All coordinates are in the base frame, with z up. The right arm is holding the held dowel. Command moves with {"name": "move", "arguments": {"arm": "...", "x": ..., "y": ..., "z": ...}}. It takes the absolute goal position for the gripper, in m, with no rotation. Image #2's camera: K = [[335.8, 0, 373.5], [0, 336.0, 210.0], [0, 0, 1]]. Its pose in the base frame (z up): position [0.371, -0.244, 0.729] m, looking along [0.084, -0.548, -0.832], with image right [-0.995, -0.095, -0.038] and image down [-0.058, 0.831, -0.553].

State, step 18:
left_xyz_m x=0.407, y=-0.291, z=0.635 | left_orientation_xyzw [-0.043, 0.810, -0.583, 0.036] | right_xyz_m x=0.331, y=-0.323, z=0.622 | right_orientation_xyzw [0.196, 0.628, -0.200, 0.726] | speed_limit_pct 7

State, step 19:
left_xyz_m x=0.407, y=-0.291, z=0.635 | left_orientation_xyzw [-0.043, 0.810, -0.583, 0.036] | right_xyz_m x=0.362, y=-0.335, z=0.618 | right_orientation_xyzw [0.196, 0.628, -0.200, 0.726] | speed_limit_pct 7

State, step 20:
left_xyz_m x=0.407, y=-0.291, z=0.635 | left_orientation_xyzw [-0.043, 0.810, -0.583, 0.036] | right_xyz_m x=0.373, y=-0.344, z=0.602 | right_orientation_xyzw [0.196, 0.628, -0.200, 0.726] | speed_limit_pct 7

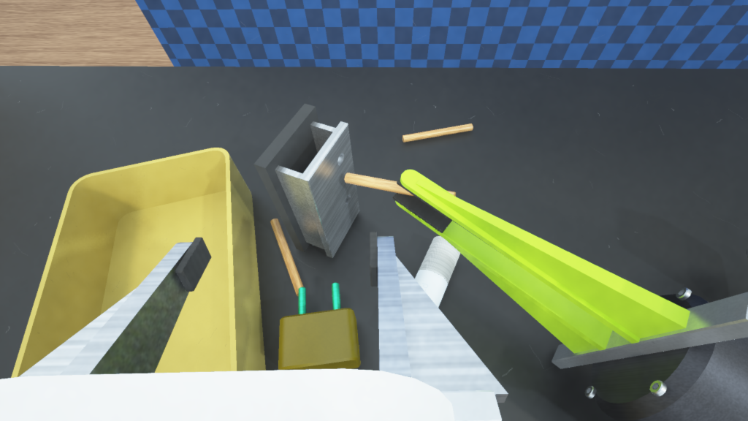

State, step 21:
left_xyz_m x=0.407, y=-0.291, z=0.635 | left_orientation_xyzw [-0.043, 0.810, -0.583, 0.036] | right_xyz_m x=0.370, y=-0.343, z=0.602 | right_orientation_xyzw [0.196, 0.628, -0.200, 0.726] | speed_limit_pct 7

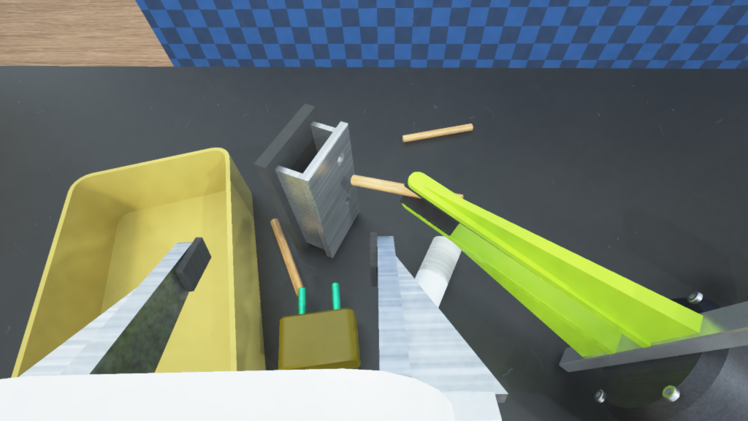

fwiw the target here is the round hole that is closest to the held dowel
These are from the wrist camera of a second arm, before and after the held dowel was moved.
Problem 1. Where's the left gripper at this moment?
x=0.407, y=-0.291, z=0.635
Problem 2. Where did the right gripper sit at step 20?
x=0.373, y=-0.344, z=0.602
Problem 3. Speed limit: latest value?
7%
